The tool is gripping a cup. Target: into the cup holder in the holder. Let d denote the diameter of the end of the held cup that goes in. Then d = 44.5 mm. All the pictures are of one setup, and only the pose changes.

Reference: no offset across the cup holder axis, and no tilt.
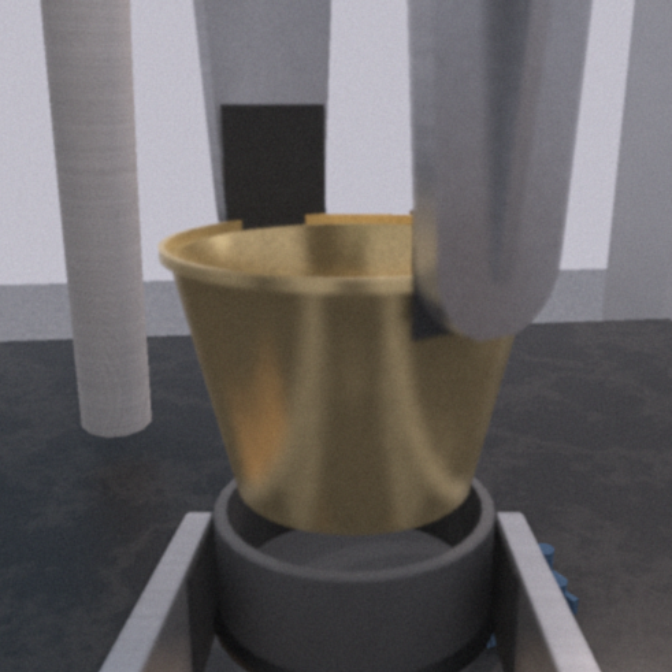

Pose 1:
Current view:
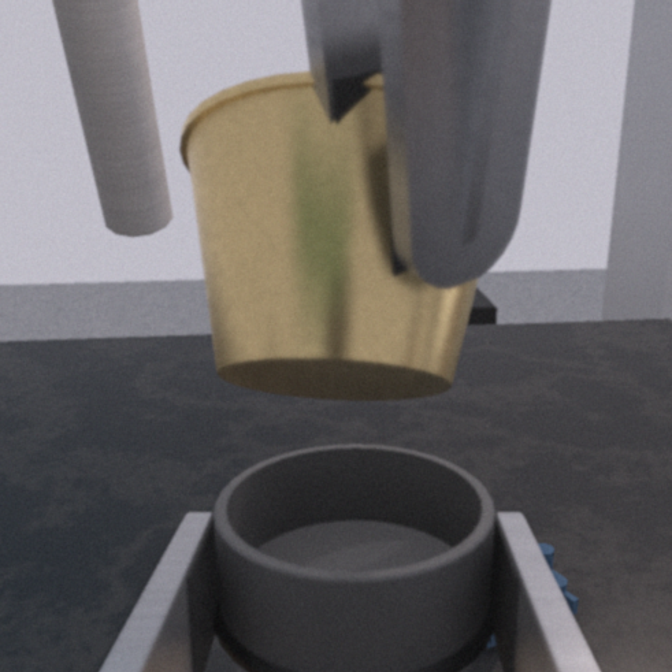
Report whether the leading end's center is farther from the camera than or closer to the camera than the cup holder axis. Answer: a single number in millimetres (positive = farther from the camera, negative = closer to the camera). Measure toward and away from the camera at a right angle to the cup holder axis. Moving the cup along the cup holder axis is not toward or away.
4.7

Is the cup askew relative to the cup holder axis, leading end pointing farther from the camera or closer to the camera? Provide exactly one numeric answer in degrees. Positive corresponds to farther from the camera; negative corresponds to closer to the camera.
-30

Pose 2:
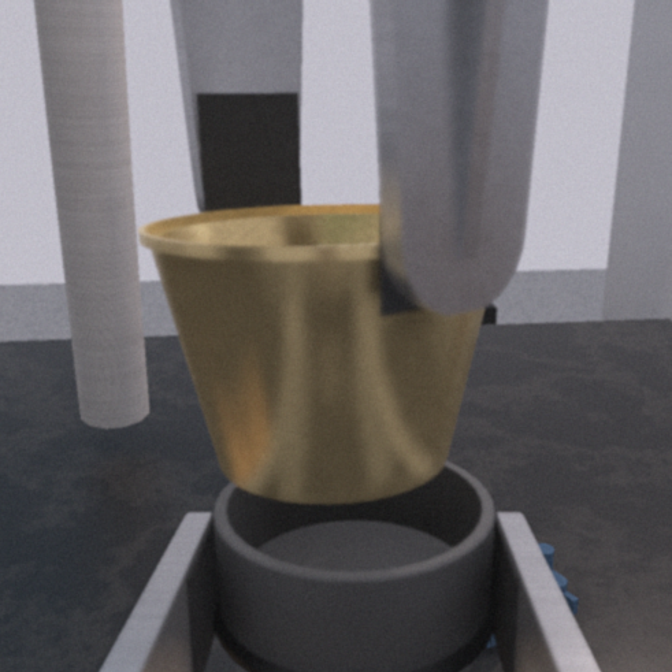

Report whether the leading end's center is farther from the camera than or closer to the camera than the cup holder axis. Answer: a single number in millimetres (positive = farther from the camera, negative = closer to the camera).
5.5

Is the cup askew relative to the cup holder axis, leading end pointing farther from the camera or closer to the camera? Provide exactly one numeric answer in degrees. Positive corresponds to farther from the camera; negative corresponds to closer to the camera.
-2
